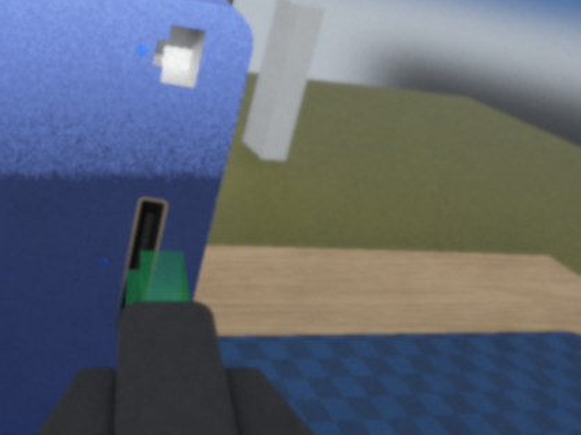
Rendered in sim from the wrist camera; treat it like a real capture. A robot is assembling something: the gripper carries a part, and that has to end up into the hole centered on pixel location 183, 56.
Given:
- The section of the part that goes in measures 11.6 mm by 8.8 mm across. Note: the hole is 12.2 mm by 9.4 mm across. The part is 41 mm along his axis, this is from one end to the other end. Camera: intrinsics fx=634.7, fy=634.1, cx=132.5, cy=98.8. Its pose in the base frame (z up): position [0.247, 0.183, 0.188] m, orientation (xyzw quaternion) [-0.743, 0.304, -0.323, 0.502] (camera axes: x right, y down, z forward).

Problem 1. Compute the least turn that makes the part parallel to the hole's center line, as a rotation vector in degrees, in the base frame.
[0, 0, 0]

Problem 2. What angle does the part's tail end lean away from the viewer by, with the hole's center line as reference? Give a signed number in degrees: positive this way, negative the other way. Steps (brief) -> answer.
If it were straight, the part would be seen about 33° from end-on
It's seen about 33° from end-on
Its tail end leans 33 - 33 = 0°
Answer: 0

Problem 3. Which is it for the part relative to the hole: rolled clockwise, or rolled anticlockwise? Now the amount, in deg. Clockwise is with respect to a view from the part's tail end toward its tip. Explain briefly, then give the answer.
Across its tip, its midline runs from (133, 282) to (188, 282)
Matched to the hole, that would run from (134, 278) to (188, 286)
So it's rolled about 10° anticlockwise
Answer: 10° anticlockwise

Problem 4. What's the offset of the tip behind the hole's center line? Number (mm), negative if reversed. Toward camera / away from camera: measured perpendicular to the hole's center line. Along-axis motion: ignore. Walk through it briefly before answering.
Tip at (161, 282), hole at (183, 56)
Gap along the axis ≈ 38.0 mm
Pushed straight in, it lands at (153, 183)
Its miss has a component of 120.5 px away from the viewer
Scale that way ≈ 4.48 px/mm
Offset = 120.5 / 4.48 = 26.9 mm
Answer: 26.9

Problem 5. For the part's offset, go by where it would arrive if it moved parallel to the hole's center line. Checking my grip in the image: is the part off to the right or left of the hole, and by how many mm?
Left, 10.4 mm

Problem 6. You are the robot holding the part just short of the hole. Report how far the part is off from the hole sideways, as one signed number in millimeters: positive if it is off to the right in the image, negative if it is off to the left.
-10.4 mm

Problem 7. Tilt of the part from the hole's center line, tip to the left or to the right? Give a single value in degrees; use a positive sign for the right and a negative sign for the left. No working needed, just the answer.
0

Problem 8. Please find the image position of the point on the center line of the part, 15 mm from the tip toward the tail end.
(165, 344)

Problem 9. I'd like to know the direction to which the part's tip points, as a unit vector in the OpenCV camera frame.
[0.00, -0.29, 0.96]

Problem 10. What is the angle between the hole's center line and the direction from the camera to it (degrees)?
14
